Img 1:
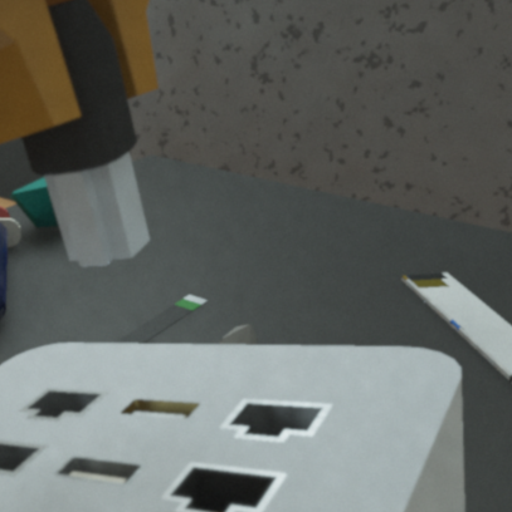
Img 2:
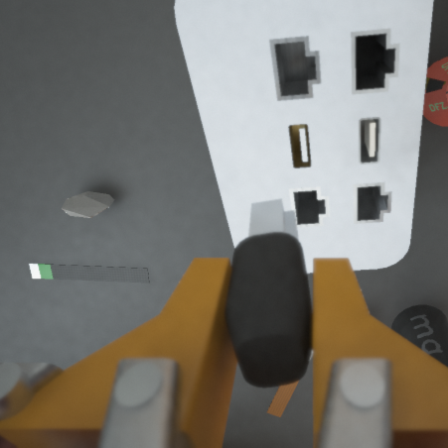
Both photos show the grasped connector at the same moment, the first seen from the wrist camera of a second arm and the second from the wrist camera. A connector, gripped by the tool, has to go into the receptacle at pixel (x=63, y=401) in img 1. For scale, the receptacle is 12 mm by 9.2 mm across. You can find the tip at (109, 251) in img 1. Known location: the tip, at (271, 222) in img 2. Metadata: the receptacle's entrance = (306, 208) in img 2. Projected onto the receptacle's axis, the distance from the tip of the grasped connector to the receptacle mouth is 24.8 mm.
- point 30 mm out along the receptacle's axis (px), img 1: (16, 239)
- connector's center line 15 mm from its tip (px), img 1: (84, 159)
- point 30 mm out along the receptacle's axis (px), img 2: (305, 278)
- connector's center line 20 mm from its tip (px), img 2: (271, 283)
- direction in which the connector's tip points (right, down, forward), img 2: [-0.09, -0.51, 0.86]
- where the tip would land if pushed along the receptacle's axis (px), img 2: (279, 172)
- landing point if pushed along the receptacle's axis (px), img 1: (142, 388)

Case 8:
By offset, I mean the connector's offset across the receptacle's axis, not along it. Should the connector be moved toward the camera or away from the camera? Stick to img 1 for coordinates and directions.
away from the camera

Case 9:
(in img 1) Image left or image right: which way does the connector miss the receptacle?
Image right

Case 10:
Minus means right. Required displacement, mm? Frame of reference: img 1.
14.0 mm

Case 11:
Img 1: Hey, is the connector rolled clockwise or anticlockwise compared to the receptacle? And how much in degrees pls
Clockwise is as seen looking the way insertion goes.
2° anticlockwise

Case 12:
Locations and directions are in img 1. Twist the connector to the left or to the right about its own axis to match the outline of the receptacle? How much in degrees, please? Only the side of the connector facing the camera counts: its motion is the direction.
2° left

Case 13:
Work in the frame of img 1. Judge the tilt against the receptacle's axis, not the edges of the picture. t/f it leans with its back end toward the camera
true

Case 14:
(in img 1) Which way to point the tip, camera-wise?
Toward the camera.

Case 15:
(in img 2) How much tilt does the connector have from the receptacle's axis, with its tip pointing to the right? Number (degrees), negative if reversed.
-5

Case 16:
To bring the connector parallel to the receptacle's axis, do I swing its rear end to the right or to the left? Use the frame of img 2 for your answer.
left
